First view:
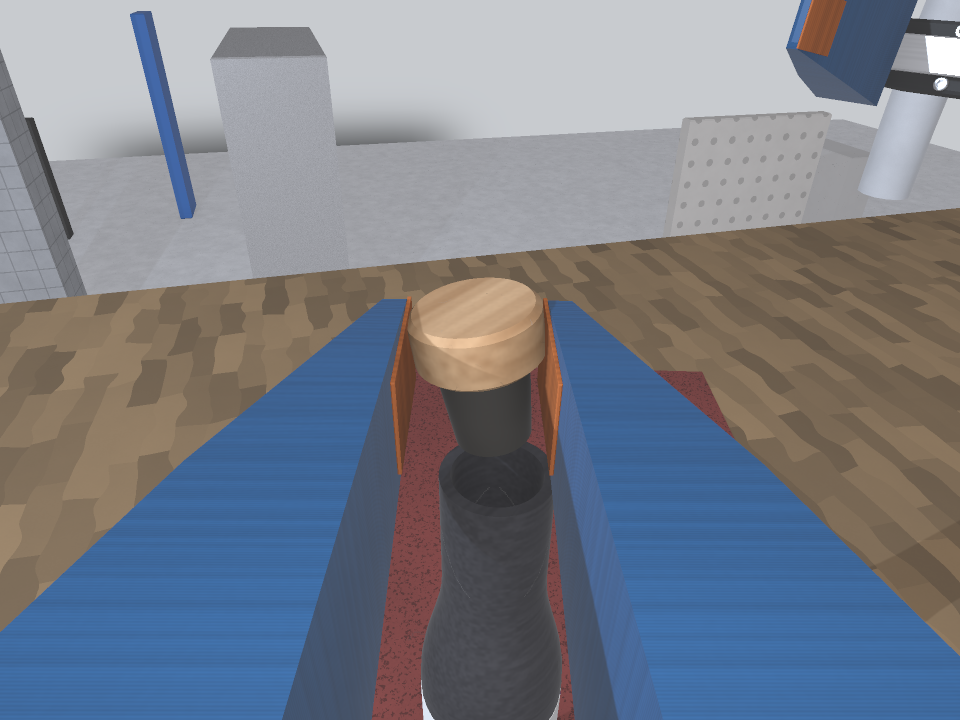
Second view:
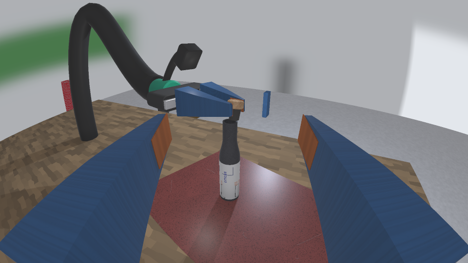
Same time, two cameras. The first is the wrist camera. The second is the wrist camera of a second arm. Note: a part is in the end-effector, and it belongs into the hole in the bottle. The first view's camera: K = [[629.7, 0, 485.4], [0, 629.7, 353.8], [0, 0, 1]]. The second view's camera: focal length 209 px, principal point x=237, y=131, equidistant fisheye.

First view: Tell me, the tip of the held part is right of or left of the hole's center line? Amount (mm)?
1 mm left
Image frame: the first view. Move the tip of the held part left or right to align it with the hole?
right
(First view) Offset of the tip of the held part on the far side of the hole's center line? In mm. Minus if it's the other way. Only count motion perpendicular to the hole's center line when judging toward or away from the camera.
6
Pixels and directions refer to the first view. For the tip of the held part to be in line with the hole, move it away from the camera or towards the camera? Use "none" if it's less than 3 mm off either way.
towards
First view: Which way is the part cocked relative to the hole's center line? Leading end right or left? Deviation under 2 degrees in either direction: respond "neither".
right
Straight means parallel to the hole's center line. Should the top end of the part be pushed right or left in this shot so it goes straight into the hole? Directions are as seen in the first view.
Right.
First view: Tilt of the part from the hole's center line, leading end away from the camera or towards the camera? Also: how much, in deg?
1 degree away
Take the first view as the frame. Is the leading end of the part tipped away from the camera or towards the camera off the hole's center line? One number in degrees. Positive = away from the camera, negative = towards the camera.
1
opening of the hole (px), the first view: x=497, y=473
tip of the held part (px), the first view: x=493, y=431
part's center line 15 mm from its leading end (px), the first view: x=481, y=359
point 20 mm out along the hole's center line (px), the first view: x=500, y=375
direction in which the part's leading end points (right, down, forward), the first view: [0.13, 0.84, 0.53]
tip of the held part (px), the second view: x=233, y=119
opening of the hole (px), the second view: x=230, y=121
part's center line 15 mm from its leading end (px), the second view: x=235, y=108
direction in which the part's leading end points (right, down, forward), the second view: [-0.11, 0.95, 0.30]
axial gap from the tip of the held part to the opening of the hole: 4 mm
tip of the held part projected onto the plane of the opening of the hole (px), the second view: x=233, y=122
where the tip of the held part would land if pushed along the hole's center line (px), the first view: x=493, y=449
